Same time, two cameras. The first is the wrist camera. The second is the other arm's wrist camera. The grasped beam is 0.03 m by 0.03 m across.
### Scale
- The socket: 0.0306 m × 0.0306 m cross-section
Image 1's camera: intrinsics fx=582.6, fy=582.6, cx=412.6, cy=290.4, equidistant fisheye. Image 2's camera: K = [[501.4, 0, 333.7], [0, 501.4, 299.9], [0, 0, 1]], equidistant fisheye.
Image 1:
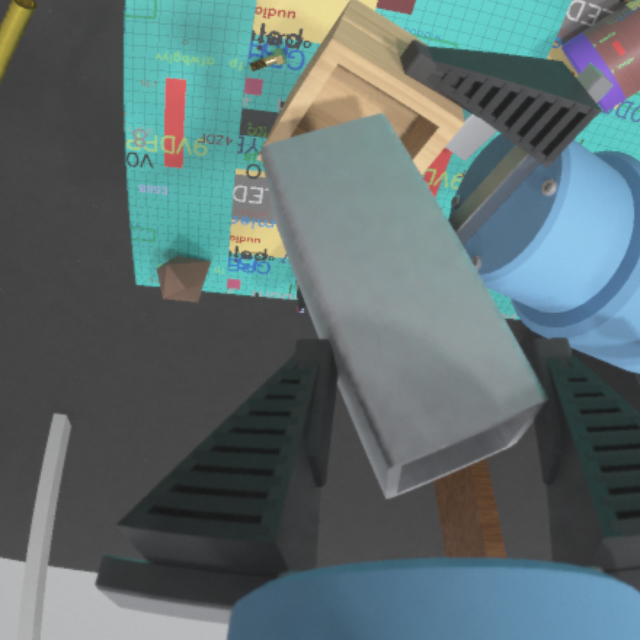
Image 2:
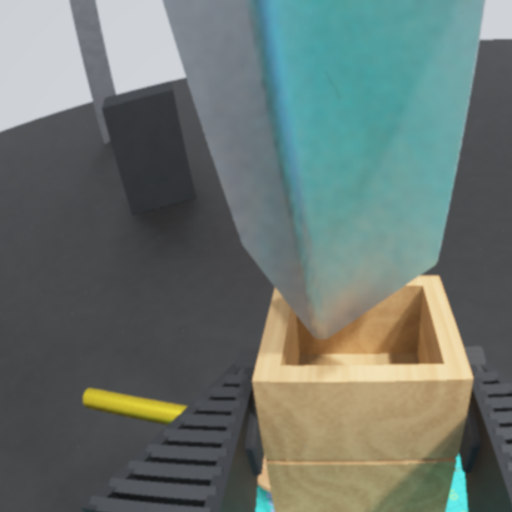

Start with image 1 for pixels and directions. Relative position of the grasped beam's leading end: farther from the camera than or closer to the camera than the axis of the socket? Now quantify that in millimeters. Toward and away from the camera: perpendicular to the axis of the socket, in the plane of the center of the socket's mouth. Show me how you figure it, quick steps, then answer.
Image 1: leading end at (328, 172), socket at (357, 140)
Image 2: leading end at (337, 248), socket at (360, 320)
Let g be the gap along the axis, d the offset away from image 1's camera, and s the offset to the right in image 1
s ≈ -5.3 mm
In image 1 it looks 9.1 mm out along the axis: 0.45 g + 0.89 d + 0.03 s = 9.1
In image 2 it looks 14.5 mm out along the axis: 0.84 g - 0.2 d - 0.5 s = 14.5
Solving: g = 14.8 mm, d = 2.9 mm
=> farther, 2.9 mm
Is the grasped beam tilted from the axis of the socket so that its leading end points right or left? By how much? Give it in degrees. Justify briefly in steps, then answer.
Leading end at (328, 172)
50 mm back along its center line: (411, 349)
If it were straight, that would be at (293, 315)
The difference has a component of 127.4 px right
At about 5.39 px/mm, that's 127.4 / 5.39 = 23.6 mm
Its tail end leans asin(23.6 / 50) = 28° that way, so its leading end points left
=> left, 28 deg
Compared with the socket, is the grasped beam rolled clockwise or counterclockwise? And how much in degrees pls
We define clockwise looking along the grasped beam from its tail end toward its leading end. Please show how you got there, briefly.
Across its leading end, its midline runs from (268, 191) to (385, 156)
Matched to the socket, that would run from (275, 162) to (374, 182)
So it's rolled about 36° counterclockwise
=> counterclockwise, 36 deg
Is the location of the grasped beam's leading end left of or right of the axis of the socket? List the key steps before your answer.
Leading end at (328, 172), socket at (357, 140)
Gap along the axis ≈ 14.8 mm
Pushed straight in, it lands at (335, 145)
Its miss has a component of 20.3 px left
Scale that way ≈ 3.82 px/mm
Offset = 20.3 / 3.82 = 5.3 mm
=> left
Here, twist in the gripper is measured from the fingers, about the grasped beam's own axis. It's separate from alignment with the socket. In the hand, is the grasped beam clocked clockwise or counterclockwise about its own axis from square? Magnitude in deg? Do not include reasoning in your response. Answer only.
clockwise, 4 deg
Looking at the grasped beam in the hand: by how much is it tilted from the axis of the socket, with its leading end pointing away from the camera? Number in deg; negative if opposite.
-13
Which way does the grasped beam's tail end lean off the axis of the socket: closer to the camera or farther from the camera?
farther
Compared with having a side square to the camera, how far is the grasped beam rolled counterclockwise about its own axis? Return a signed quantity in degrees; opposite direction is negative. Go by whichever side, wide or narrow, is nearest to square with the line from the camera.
-13
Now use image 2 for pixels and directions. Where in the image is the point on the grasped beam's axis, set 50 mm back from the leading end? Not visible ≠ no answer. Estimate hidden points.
(318, 28)
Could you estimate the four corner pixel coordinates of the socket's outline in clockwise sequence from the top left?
(294, 286), (423, 285), (444, 363), (280, 365)
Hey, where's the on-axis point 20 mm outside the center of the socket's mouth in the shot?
(361, 232)
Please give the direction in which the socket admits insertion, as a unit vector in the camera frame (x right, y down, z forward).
[0.02, 0.86, 0.50]
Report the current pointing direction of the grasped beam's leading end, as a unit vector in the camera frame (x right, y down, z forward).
[0.05, 0.48, 0.87]
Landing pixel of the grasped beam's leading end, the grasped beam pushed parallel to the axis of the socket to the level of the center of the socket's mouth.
(338, 311)
